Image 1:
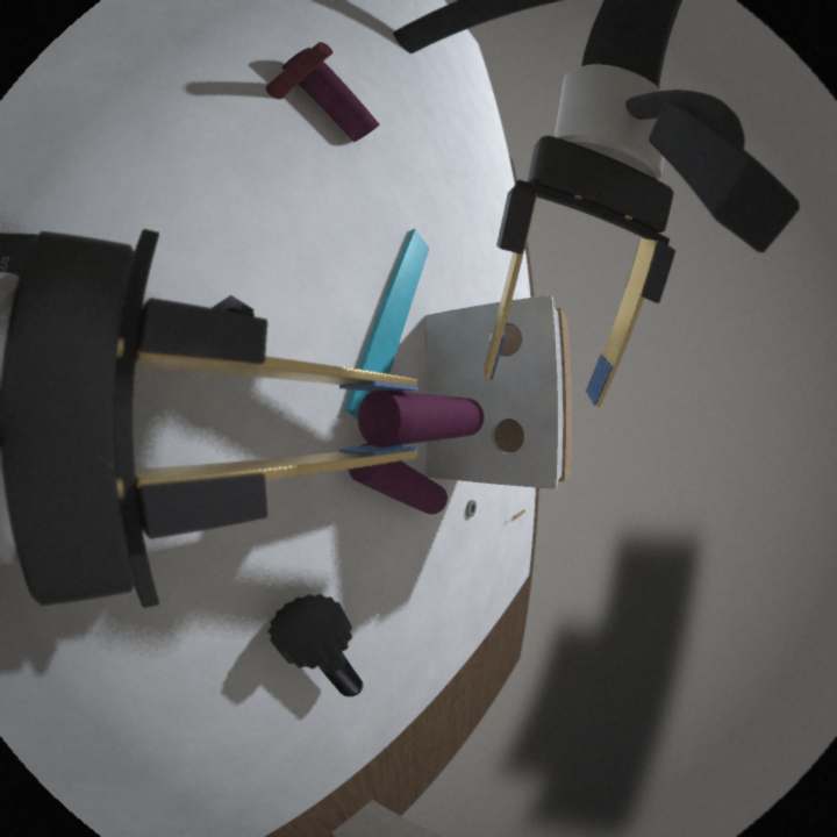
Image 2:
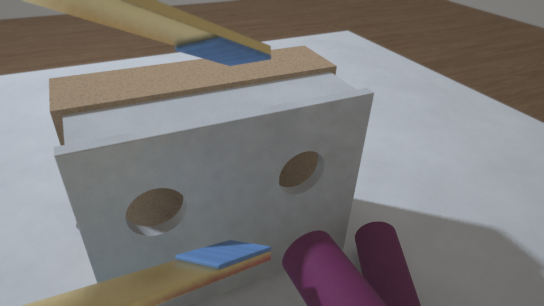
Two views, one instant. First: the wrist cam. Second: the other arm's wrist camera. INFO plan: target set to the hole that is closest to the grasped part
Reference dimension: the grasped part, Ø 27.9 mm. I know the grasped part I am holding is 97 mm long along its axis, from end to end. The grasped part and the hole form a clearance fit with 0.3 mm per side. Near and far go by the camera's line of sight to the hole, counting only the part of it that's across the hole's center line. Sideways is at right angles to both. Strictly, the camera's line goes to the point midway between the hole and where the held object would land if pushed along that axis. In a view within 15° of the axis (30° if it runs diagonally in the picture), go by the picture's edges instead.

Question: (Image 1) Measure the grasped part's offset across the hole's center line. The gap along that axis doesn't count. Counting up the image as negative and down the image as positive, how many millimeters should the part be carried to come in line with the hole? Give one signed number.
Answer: +16.9 mm

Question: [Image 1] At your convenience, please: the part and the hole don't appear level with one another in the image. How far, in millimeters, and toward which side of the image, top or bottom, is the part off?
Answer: Toward the top, 16.9 mm

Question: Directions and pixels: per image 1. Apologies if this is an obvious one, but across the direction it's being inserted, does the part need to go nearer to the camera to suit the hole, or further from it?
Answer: nearer

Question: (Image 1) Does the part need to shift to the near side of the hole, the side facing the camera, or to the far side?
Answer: near

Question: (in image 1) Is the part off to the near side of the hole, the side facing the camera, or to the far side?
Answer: far
